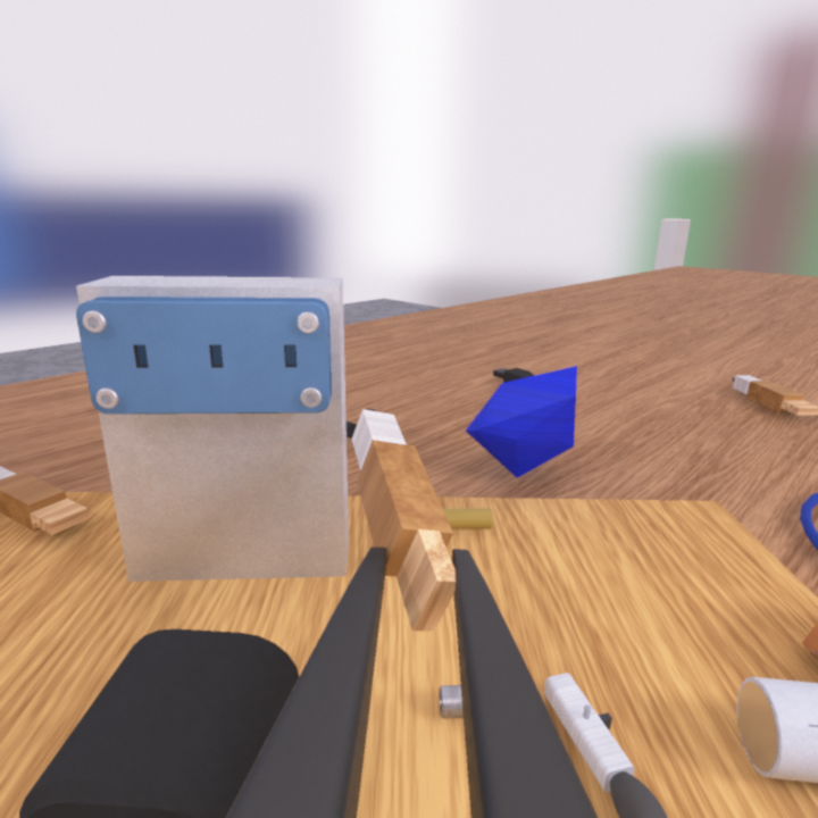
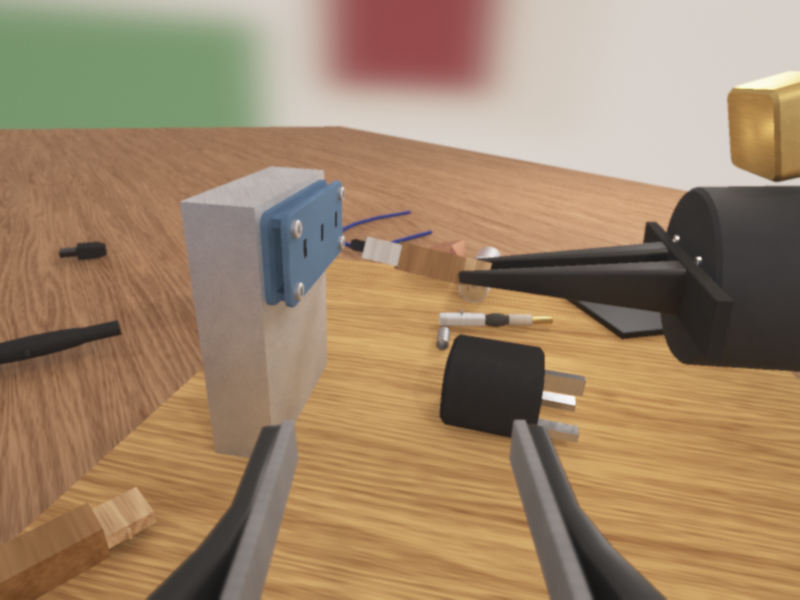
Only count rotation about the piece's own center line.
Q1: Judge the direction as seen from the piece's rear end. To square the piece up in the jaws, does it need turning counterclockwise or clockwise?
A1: counterclockwise

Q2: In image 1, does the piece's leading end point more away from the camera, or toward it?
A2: away

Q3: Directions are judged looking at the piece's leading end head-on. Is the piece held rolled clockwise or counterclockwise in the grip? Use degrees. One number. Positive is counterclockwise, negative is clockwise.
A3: 19.8
